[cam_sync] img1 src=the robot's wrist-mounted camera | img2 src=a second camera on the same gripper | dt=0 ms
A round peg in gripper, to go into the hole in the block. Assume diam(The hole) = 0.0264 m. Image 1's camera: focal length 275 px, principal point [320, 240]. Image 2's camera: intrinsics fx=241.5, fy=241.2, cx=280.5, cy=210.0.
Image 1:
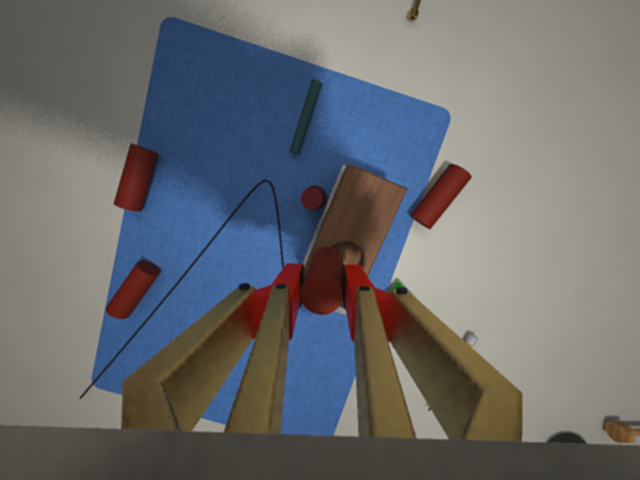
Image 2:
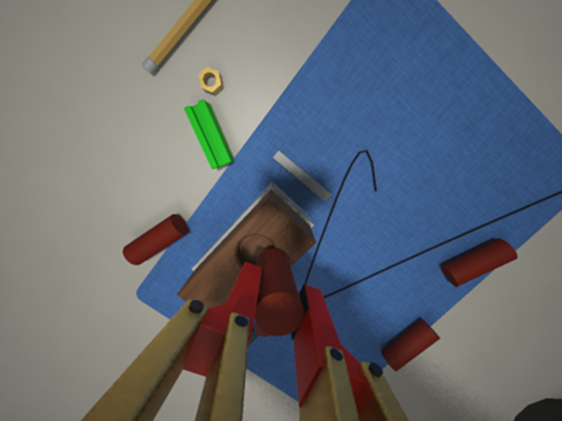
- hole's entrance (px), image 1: [345, 260]
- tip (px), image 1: [327, 261]
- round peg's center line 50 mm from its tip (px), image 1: [321, 291]
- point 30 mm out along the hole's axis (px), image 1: [348, 272]
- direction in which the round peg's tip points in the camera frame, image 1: [0.09, -0.24, 0.97]
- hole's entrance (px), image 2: [255, 254]
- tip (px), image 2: [272, 264]
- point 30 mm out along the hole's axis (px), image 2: [250, 276]
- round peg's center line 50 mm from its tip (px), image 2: [278, 308]
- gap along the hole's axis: 5 mm
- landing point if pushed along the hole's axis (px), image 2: [273, 260]
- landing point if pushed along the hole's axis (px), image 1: [327, 260]
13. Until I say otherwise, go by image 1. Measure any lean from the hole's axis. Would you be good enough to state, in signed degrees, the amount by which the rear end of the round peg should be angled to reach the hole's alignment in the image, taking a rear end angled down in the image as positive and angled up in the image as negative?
-4°
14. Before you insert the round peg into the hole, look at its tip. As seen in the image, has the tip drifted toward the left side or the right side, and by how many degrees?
The right side, 4 degrees
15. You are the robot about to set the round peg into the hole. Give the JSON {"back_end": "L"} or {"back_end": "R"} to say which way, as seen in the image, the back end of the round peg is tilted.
{"back_end": "L"}
